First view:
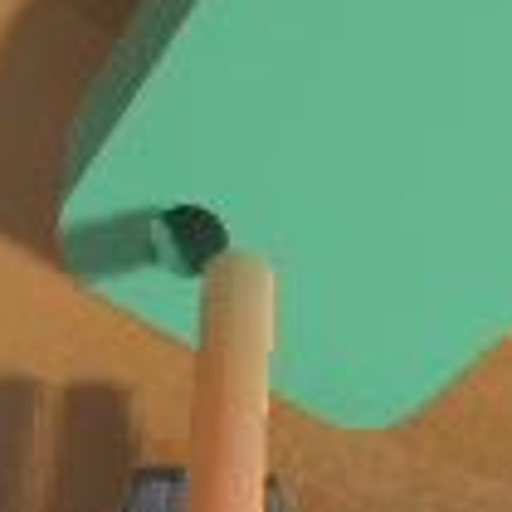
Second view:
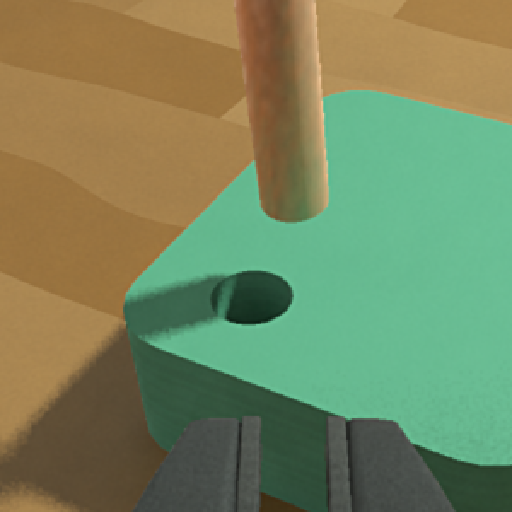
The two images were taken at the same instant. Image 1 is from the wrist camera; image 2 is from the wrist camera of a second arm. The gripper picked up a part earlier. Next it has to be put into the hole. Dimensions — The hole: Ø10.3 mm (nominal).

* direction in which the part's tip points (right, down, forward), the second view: [0.08, 0.62, 0.78]
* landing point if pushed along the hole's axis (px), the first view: (236, 218)
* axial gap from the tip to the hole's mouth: 11.3 mm
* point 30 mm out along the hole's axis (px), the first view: (181, 413)
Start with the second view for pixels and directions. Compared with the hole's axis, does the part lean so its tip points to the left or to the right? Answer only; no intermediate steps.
right
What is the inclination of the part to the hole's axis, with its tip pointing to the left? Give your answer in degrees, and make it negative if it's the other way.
-2
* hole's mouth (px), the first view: (186, 242)
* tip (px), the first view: (237, 279)
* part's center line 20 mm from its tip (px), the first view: (229, 405)
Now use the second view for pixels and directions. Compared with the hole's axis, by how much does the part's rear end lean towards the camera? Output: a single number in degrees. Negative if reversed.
+2
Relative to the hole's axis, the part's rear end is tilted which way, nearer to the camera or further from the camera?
nearer
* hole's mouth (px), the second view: (251, 297)
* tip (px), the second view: (294, 200)
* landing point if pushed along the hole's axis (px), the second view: (298, 275)
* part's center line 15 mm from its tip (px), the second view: (283, 87)
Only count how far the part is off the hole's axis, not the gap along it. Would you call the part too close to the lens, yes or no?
No
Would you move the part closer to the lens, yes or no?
Yes
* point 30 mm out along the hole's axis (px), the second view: (230, 72)
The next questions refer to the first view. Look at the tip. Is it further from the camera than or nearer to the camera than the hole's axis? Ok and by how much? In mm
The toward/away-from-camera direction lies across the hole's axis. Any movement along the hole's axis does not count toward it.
3.3 mm nearer
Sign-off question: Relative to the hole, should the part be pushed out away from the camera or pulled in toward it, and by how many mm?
Out away from the camera, 3.3 mm
